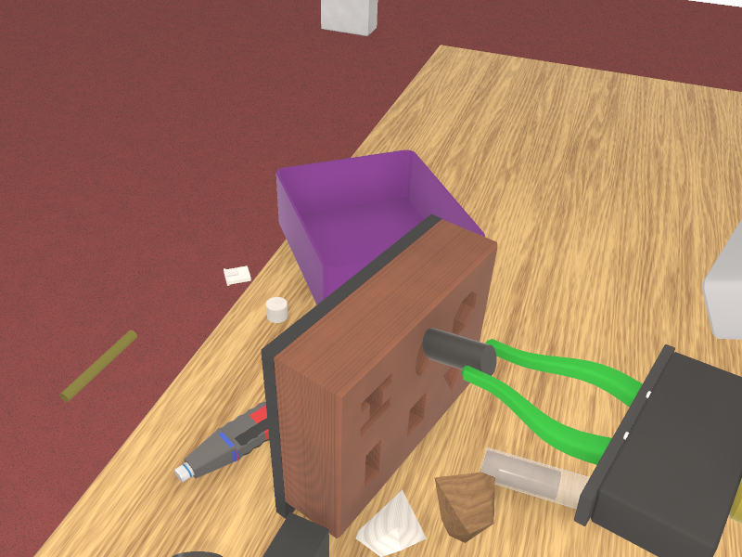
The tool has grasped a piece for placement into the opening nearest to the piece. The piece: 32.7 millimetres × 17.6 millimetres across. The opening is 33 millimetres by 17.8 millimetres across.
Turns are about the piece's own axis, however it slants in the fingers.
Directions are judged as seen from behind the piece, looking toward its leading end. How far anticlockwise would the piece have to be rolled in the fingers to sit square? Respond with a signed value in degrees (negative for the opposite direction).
-32

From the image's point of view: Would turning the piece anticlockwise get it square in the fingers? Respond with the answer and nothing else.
no
